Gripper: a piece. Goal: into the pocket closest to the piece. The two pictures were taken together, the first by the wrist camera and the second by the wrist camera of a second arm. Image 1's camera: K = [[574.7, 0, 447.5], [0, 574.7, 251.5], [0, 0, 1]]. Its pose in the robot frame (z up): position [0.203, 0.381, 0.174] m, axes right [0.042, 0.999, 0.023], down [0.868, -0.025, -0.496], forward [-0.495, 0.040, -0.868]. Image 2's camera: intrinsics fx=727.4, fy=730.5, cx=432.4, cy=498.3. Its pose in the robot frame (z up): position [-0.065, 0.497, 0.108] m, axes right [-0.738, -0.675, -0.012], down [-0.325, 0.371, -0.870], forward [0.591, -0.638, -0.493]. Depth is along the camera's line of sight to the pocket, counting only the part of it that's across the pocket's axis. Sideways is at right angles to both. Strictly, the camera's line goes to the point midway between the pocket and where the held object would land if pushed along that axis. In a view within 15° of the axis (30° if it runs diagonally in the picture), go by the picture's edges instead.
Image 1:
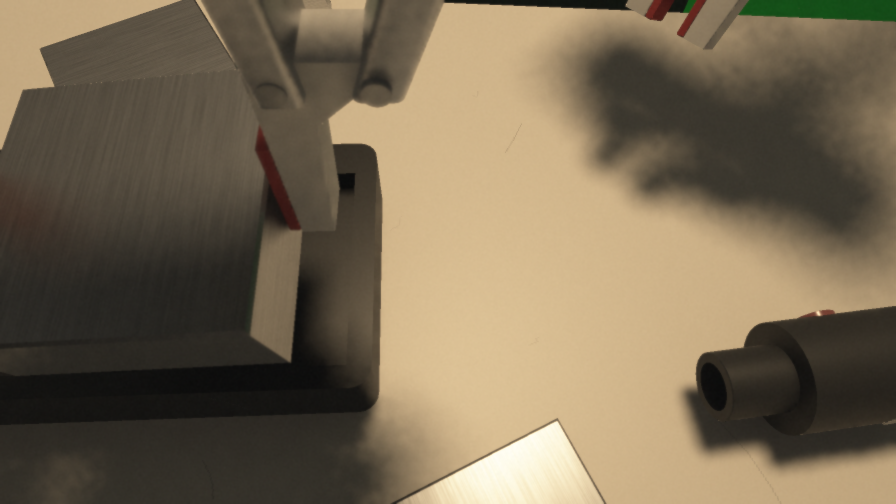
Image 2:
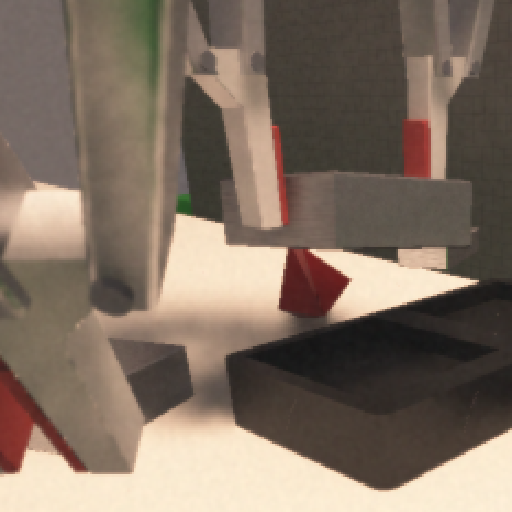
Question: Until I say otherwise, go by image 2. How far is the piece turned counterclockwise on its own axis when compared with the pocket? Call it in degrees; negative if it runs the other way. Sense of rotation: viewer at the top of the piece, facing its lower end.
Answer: -1
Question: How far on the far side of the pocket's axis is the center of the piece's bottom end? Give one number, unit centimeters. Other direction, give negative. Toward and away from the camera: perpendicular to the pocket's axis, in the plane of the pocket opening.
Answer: 1.16
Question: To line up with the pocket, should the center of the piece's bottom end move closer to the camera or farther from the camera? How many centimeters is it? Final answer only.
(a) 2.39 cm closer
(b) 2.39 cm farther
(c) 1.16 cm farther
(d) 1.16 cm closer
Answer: d
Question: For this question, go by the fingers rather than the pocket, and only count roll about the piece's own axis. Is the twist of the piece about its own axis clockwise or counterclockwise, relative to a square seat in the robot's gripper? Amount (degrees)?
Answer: 0 degrees
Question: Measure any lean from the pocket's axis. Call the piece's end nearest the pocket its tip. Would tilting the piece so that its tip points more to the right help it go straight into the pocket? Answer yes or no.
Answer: yes
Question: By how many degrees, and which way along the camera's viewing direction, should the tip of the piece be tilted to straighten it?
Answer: 9° away from the camera
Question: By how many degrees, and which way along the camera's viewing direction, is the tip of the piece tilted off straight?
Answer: 9° toward the camera
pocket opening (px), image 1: x=241, y=262
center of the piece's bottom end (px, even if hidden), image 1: x=176, y=240
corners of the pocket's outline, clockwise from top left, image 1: x=152, y=176, x=355, y=173, x=346, y=364, x=101, y=372
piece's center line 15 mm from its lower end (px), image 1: x=138, y=209
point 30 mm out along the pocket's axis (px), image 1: x=206, y=204
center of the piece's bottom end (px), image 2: x=348, y=246
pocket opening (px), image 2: x=372, y=352
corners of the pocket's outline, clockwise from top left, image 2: x=244, y=356, x=375, y=317, x=499, y=349, x=368, y=400
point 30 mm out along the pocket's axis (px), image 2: x=368, y=265
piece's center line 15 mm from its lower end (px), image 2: x=347, y=199
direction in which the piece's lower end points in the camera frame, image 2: [-0.01, 0.94, 0.35]
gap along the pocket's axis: 3.42 cm
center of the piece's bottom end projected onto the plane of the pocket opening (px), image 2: x=355, y=343
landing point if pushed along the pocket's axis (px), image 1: x=223, y=302
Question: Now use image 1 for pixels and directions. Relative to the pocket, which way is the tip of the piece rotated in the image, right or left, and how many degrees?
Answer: Right, 9 degrees
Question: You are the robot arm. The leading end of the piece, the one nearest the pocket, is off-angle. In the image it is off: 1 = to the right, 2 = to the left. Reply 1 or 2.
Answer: 1
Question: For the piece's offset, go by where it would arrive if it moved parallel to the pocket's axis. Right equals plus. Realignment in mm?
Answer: 10.0 mm
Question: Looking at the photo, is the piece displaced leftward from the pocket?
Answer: Yes
